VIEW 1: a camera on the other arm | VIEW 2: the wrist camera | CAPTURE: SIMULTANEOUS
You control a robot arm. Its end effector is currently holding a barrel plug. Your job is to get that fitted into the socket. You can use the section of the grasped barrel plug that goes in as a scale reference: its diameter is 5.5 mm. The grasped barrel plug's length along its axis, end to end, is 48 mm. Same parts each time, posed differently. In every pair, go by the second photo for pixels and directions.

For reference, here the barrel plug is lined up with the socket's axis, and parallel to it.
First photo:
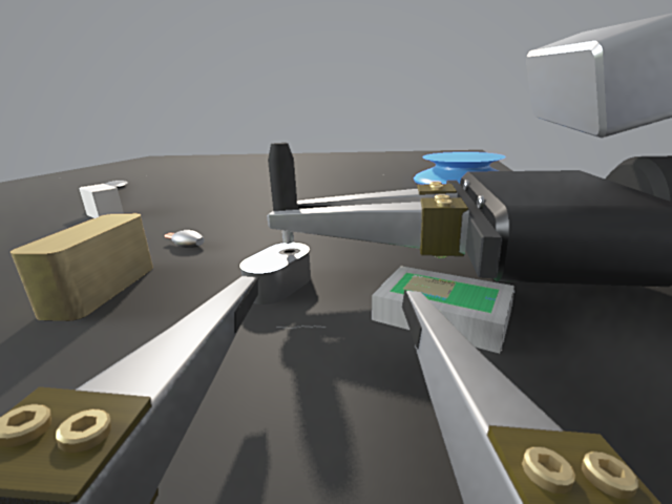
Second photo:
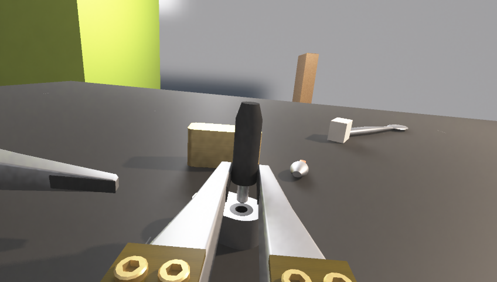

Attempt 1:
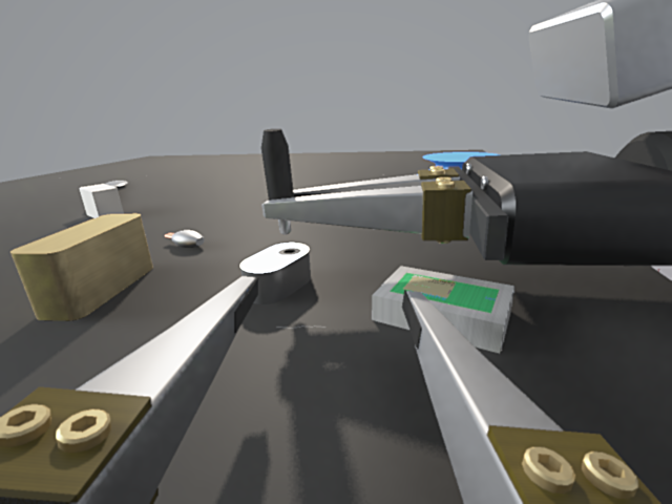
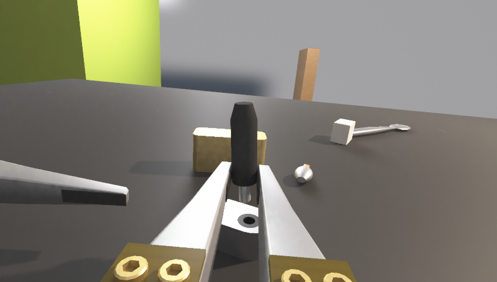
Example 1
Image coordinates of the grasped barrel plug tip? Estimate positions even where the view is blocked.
(244, 201)

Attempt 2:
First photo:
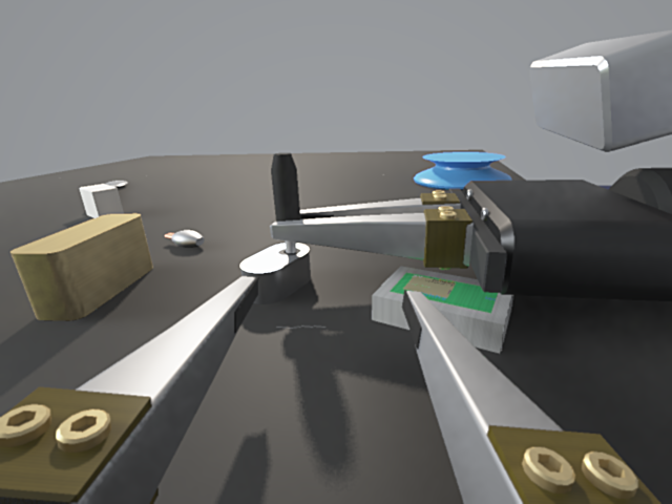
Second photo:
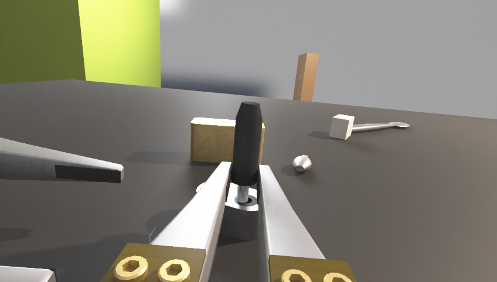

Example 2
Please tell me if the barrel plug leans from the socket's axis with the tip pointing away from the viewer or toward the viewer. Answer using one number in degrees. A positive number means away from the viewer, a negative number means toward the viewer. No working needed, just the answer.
0

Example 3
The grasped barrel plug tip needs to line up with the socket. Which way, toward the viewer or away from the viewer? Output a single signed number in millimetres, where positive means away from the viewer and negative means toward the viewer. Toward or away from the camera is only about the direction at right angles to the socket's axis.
2

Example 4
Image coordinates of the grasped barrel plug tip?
(242, 201)
